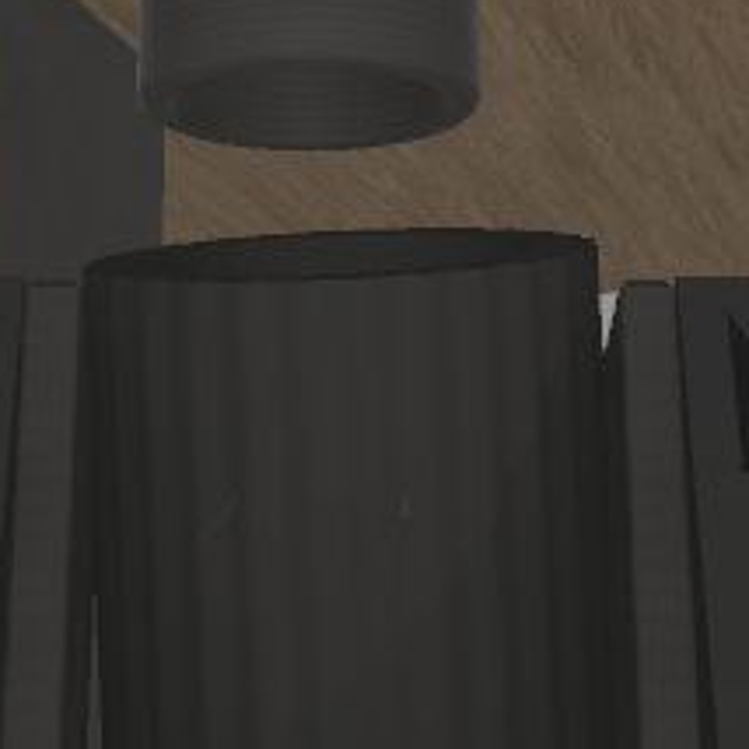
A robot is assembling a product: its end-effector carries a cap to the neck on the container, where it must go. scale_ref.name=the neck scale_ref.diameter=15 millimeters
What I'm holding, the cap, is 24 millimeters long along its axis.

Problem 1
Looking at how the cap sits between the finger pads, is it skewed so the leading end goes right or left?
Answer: Left
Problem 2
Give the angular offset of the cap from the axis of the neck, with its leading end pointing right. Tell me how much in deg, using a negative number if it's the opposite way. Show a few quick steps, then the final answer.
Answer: Leading end at [339, 253]
20 mm back along its center line: [361, 725]
If it were straight, that would be at [341, 740]
The difference has a component of 21.7 px right
At about 24.1 px/mm, that's 21.7 / 24.1 = 0.9 mm
Its rear end leans asin(0.9 / 20) = 3° that way, so its leading end points left
=> -3
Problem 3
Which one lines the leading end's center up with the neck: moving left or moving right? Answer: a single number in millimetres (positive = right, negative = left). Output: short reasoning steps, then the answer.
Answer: Leading end at [339, 253], neck at [309, 107]
Gap along the axis ≈ 6.1 mm
Pushed straight on, it lands at [339, 114]
Its miss has a component of 30.2 px right
Scale that way ≈ 22.96 px/mm
Offset = 30.2 / 22.96 = 1.3 mm
=> -1.3
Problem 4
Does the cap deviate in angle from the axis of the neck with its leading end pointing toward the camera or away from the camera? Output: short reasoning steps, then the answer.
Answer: If it were straight, the cap would be seen about 77° from end-on
It's seen about 95° from end-on
Its rear end leans 95 - 77 = 18° away from the camera, so its leading end points toward the camera
=> Toward
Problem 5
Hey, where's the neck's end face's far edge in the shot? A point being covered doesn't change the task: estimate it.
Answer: [310, 152]
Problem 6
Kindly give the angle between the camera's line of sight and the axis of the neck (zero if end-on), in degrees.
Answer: 74 deg
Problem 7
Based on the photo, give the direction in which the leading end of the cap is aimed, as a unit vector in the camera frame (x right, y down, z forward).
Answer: [-0.05, -1.00, 0.06]
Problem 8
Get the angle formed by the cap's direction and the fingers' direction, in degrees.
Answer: 26 deg
